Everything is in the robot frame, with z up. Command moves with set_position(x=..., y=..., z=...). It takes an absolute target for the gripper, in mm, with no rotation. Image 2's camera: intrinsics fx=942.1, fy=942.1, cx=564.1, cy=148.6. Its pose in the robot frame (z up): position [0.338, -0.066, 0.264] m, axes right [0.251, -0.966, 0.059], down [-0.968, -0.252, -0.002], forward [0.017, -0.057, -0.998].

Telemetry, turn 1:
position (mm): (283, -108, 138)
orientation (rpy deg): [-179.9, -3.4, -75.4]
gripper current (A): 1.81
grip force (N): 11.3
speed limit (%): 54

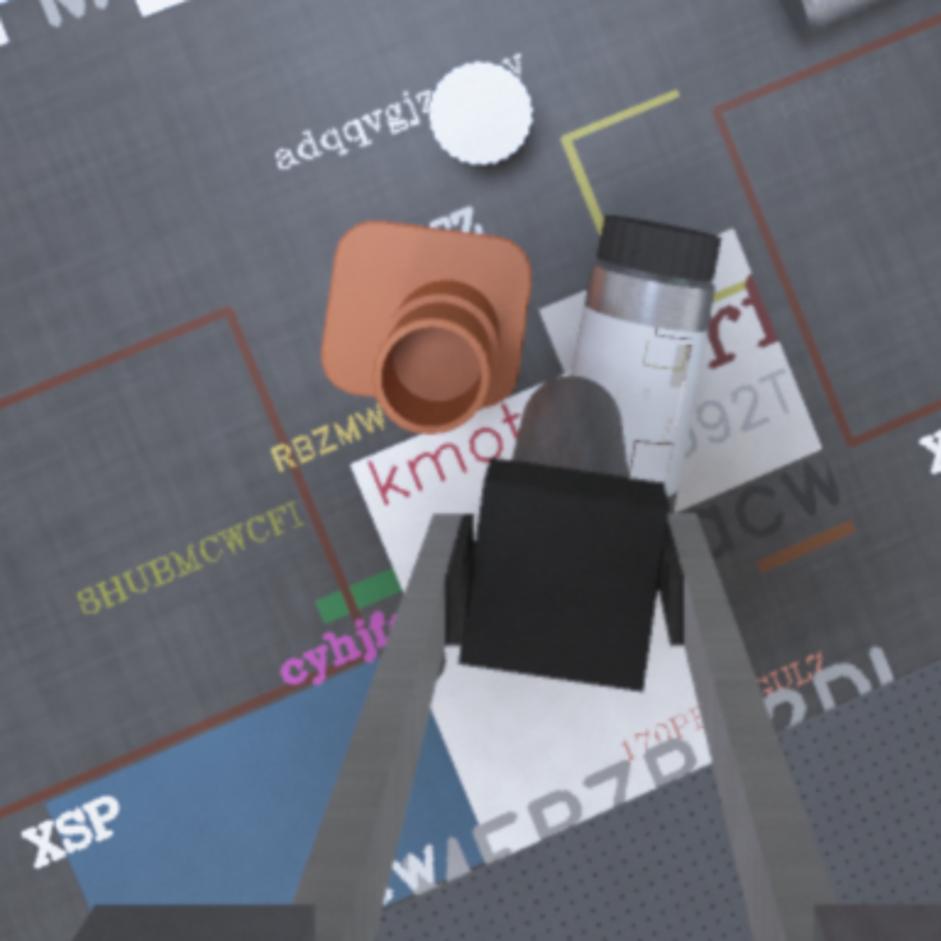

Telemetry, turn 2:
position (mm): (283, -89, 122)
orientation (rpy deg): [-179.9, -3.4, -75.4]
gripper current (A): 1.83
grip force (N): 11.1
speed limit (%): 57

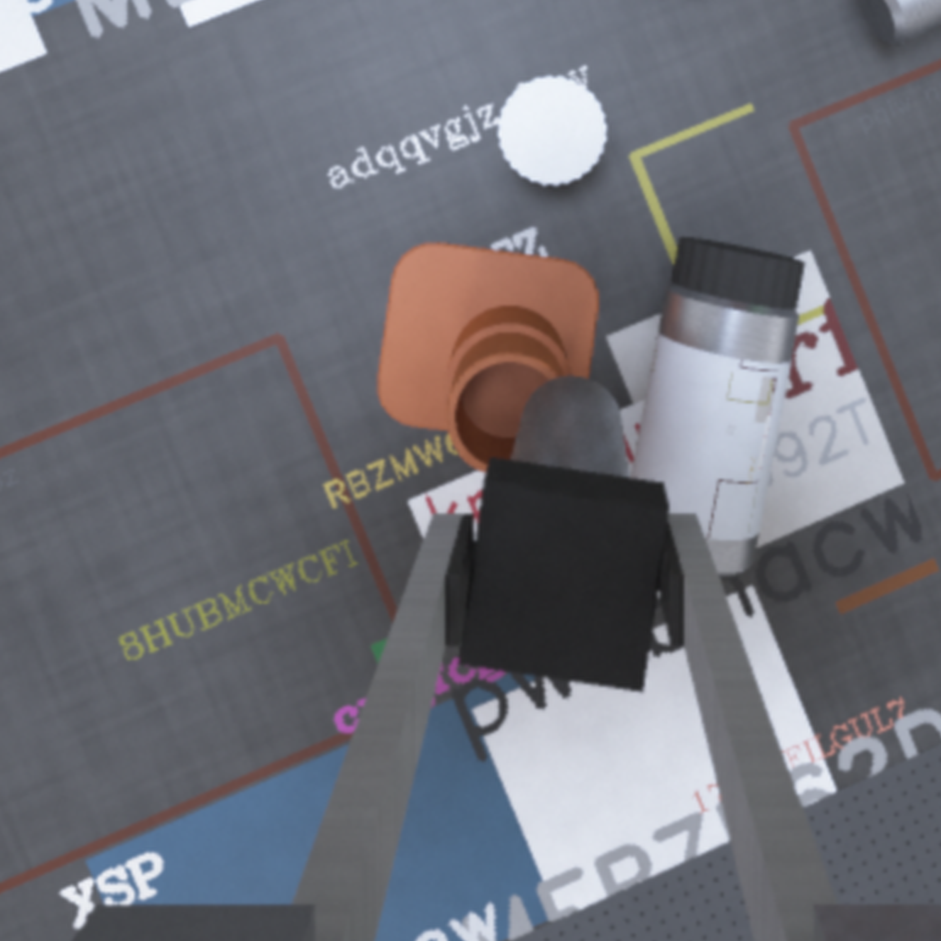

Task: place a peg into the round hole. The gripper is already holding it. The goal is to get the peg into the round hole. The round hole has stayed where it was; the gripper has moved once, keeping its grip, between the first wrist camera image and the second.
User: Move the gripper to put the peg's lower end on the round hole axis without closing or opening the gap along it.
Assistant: set_position(x=280, y=-76, z=122)

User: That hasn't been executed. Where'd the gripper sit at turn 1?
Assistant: (283, -108, 138)

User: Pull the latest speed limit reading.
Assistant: 57%

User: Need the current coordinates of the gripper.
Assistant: (283, -89, 122)
